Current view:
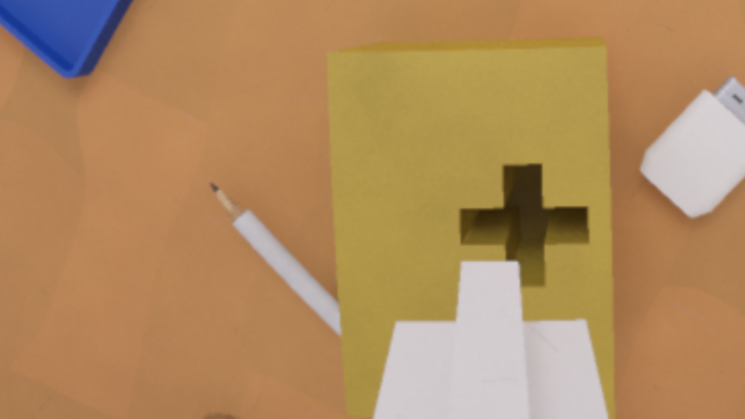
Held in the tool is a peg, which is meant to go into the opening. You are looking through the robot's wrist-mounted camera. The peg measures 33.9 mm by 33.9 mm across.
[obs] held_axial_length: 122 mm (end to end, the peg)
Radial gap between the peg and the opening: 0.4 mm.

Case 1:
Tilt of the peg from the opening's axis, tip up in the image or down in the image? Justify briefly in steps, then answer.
Tip at (491, 343)
20 mm back along its center line: (491, 394)
If it were straight, that would be at (478, 383)
The difference has a component of 10.2 px down in the image
At about 5.42 px/mm, that's 10.2 / 5.42 = 1.9 mm
Its tail end leans asin(1.9 / 20) = 5° that way, so its tip points up in the image
Final answer: up
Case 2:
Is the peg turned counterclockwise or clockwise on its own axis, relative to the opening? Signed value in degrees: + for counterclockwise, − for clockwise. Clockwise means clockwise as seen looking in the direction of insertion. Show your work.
Across its tip, its midline runs from (404, 342) to (578, 341)
Matched to the opening, that would run from (404, 344) to (578, 339)
So it's rolled about 2° clockwise
Final answer: -2
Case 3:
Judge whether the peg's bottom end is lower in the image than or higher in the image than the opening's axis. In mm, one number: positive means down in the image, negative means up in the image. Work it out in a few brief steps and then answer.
Tip at (491, 343), opening at (523, 226)
Gap along the axis ≈ 87.1 mm
Pushed straight in, it lands at (524, 233)
Its miss has a component of 7.2 px down in the image
Scale that way ≈ 3.55 px/mm
Offset = 7.2 / 3.55 = 2.0 mm
Final answer: 2.0
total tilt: 8°
